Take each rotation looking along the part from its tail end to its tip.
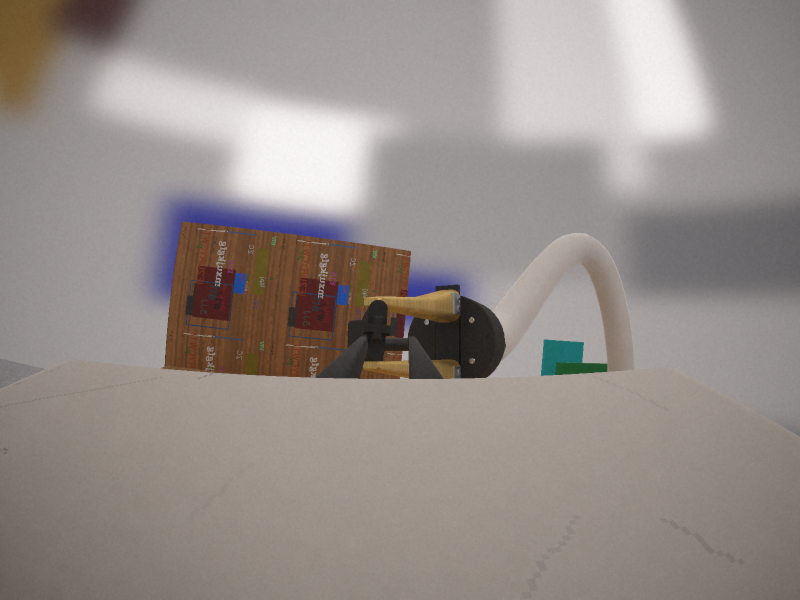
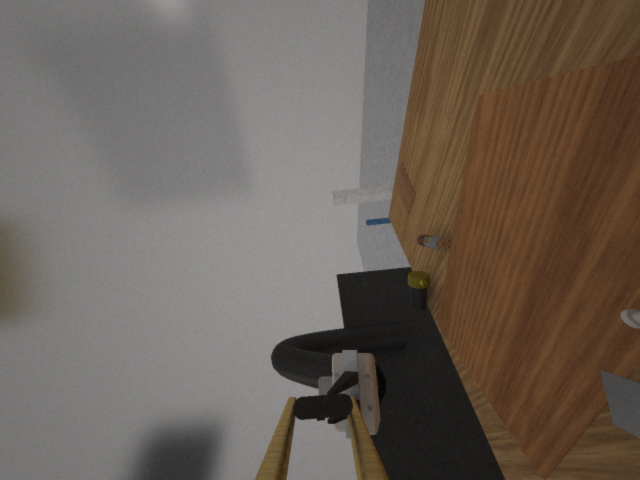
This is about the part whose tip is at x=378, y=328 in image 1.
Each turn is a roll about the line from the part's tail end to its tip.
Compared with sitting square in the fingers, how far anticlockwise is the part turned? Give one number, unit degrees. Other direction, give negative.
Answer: 4

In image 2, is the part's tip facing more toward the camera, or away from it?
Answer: away
